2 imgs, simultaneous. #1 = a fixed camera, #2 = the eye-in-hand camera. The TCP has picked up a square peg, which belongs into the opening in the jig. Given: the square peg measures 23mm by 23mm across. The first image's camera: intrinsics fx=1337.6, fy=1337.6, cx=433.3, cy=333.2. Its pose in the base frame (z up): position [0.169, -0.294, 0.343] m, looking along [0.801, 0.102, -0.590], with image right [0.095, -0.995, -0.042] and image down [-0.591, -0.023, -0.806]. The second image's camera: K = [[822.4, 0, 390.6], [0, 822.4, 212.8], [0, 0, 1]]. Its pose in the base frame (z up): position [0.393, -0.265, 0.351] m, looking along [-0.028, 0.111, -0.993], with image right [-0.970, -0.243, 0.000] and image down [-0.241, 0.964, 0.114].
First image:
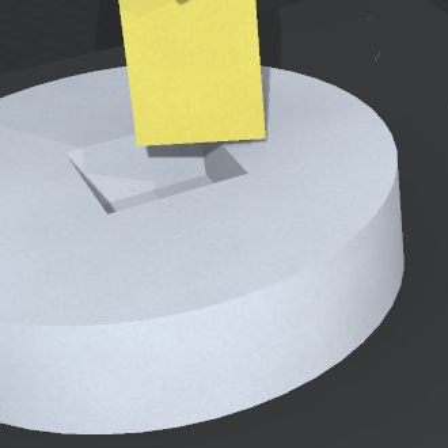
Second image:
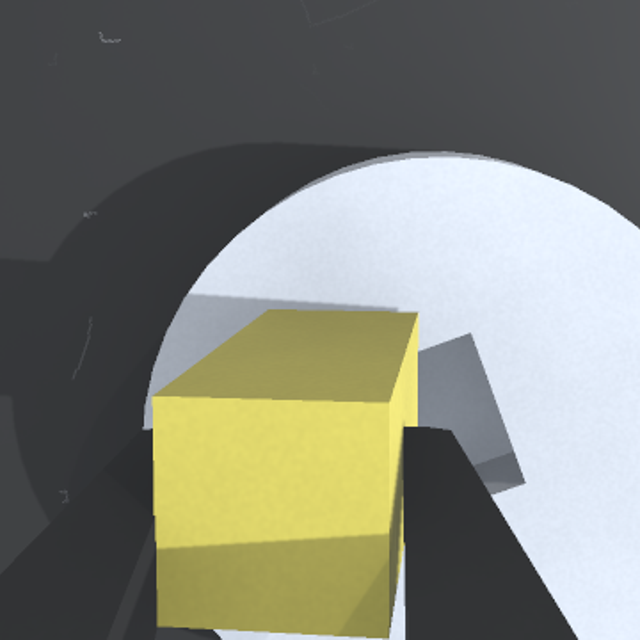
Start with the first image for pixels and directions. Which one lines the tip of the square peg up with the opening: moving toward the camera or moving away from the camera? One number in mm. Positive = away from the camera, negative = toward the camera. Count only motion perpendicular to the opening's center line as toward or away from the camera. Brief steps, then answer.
The first image: tip at [201, 119], opening at [154, 163]
The second image: tip at [342, 385], opening at [420, 436]
Let g be the gap along the axis, d the offset away from the first image's camera, and s the offset to the right in the first image
s ≈ 9.8 mm
In the first image it looks 6.7 mm out along the axis: 0.89 g + 0.46 d - 0.01 s = 6.7
In the second image it looks -11.1 mm across the axis (right is positive): -1.0 d + 0.01 s = -11.1
Solving: g = 1.9 mm, d = 11.2 mm
Answer: -11.2
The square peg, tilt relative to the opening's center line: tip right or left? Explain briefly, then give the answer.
Tip at [201, 119]
20 mm back along its center line: [191, 14]
If it were straight, that would be at [185, 18]
The difference has a component of 6.6 px right
At about 5.62 px/mm, that's 6.6 / 5.62 = 1.2 mm
Its back end leans asin(1.2 / 20) = 3° that way, so its tip points left
Answer: left
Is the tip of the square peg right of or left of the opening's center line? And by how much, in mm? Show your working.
Tip at [201, 119], opening at [154, 163]
Gap along the axis ≈ 1.8 mm
Pushed straight in, it lands at [203, 127]
Its miss has a component of 53.7 px right
Scale that way ≈ 5.49 px/mm
Offset = 53.7 / 5.49 = 9.8 mm
Answer: right, 9.8 mm
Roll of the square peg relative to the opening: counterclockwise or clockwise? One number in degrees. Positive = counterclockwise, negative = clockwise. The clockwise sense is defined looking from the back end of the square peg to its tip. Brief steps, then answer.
Across its tip, its midline runs from [139, 122] to [263, 115]
Matched to the opening, that would run from [142, 130] to [258, 108]
So it's rolled about 20° clockwise
Answer: -20
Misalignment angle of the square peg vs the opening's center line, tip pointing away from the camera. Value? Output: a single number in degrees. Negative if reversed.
-5
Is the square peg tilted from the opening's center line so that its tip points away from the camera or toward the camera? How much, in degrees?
toward, 5 deg
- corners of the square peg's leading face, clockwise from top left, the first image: [142, 100], [261, 94], [265, 138], [137, 146]
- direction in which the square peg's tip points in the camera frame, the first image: [0.00, 0.86, 0.51]
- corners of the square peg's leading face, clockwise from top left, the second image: [268, 309], [418, 312], [417, 461], [269, 456]
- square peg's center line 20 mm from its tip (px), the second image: [319, 427]
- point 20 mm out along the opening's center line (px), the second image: [426, 494]
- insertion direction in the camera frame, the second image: [0.00, -0.11, 0.99]
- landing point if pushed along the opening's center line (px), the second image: [343, 381]
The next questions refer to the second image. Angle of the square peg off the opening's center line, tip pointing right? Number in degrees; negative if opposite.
5
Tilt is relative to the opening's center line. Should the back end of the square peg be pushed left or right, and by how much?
Right, 5°
